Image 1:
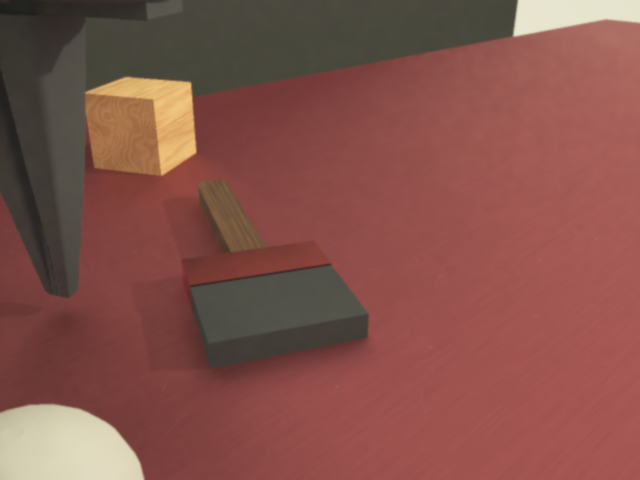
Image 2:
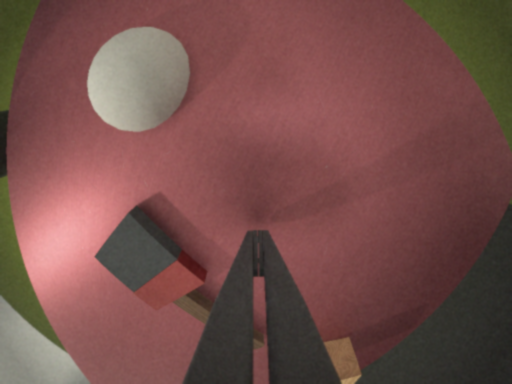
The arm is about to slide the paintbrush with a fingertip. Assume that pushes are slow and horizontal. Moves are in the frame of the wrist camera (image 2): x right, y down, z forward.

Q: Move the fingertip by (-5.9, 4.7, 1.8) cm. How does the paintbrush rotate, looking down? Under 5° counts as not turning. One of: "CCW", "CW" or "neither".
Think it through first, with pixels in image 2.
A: The push goes from (257, 233) to (180, 285).
In image 2, it goes mostly left.
The center of mass is at (173, 288).
The push's line passes through the center of mass.
Pushing left, through the center of mass, slides it with almost no turn.
Answer: neither
